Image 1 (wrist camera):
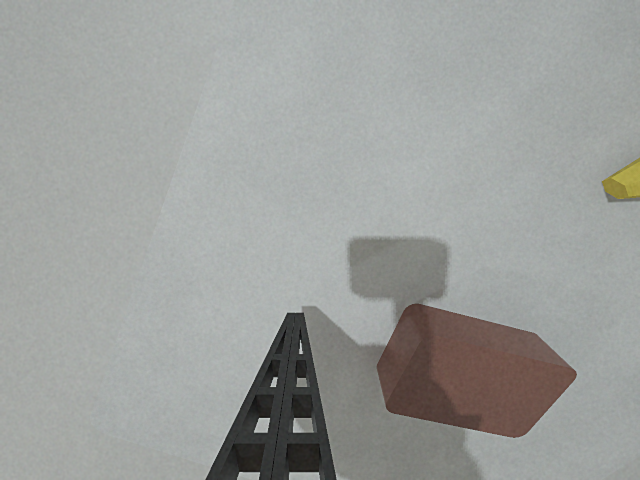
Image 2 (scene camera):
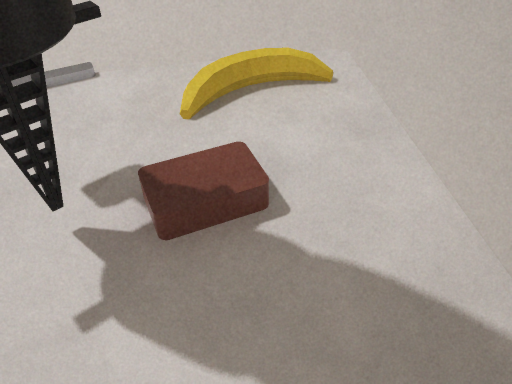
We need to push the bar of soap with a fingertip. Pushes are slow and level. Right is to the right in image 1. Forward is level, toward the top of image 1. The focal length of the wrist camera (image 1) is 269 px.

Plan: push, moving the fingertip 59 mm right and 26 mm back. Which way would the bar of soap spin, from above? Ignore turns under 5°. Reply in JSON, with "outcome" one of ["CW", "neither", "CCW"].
{"outcome": "neither"}

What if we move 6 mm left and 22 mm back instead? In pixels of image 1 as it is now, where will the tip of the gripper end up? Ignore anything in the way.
[284, 357]

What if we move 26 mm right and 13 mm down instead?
[354, 299]
